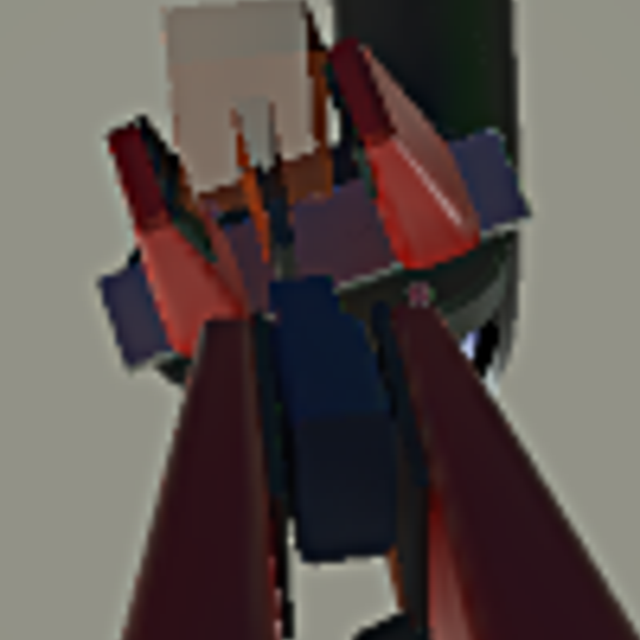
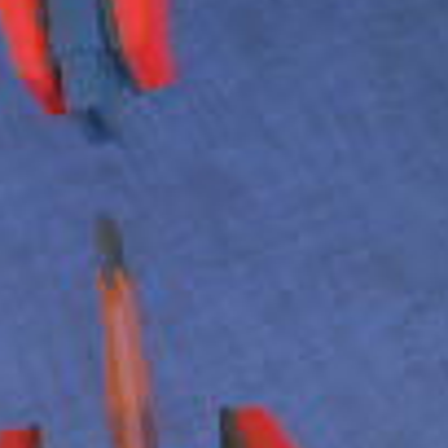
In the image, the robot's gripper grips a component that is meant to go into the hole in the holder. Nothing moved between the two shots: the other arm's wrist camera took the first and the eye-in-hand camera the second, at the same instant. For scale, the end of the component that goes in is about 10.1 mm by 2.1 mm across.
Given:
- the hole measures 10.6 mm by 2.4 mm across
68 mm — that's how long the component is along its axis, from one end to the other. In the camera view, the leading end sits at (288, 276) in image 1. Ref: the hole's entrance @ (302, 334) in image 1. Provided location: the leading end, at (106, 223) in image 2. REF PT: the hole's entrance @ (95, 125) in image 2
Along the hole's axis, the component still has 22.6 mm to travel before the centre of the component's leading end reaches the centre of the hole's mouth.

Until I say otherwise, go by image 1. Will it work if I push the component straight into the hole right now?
No. Move the component 5.7 mm toward the viewer. Then guide it straight in.
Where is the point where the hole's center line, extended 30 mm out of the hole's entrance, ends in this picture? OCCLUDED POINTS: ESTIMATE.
(268, 211)
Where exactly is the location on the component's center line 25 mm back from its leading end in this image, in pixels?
(266, 187)
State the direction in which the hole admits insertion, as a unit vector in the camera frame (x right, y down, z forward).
[0.14, 0.53, -0.84]
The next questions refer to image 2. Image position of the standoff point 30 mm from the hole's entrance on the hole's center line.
(112, 278)
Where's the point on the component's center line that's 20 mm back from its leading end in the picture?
(120, 338)
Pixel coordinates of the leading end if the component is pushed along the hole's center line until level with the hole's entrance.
(93, 107)
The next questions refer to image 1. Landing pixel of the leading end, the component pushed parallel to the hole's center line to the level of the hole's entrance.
(316, 375)
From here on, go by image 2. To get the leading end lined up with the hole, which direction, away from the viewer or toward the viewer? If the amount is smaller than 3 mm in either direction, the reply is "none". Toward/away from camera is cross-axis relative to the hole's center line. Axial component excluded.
away
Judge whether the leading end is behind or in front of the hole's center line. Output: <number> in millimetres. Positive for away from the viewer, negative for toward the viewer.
-5.7
